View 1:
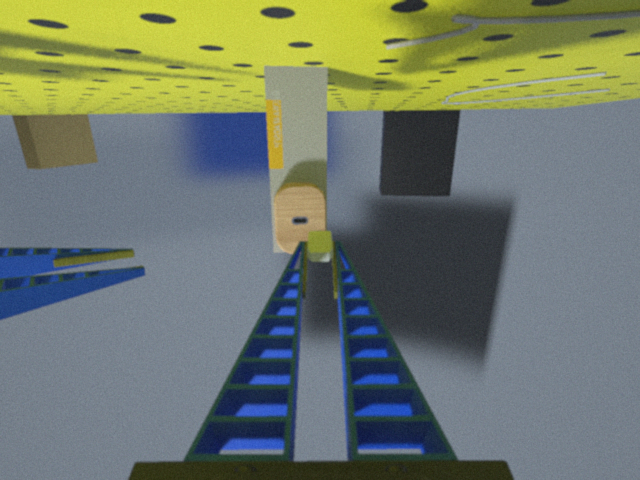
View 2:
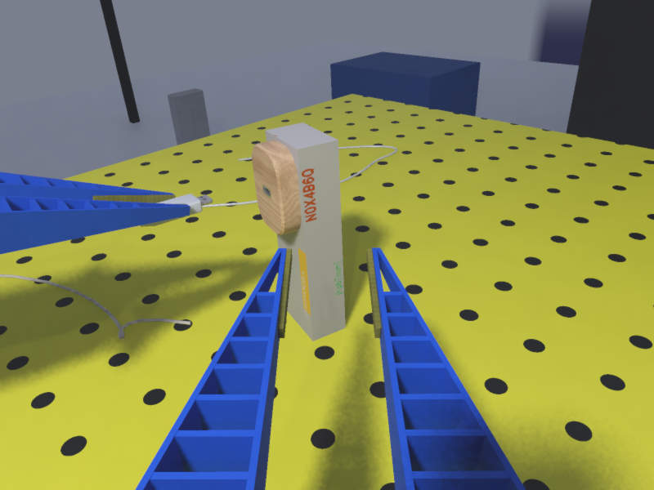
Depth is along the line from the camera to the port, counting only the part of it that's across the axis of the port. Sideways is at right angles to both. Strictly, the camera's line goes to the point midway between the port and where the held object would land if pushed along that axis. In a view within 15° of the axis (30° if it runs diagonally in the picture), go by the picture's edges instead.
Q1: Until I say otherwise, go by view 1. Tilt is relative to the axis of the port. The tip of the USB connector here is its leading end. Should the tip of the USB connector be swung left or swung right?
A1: It should be swung left.

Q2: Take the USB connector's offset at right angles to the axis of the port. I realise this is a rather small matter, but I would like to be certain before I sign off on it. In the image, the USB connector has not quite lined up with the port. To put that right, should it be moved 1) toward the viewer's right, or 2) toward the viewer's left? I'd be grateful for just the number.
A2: 2

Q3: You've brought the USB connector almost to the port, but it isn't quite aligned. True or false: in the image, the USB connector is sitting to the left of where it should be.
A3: False

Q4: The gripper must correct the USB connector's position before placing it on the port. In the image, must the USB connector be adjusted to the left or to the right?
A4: To the left
